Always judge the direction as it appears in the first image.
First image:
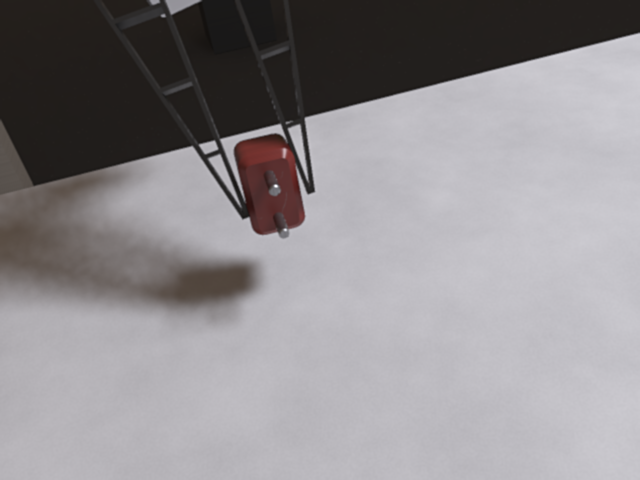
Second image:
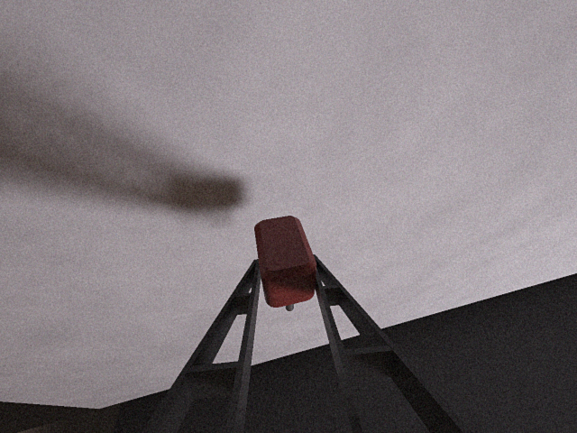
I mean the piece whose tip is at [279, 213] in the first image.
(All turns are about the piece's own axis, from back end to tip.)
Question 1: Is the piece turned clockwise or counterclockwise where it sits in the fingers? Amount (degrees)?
8° clockwise
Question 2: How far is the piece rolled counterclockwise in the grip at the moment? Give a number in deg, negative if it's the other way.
-8
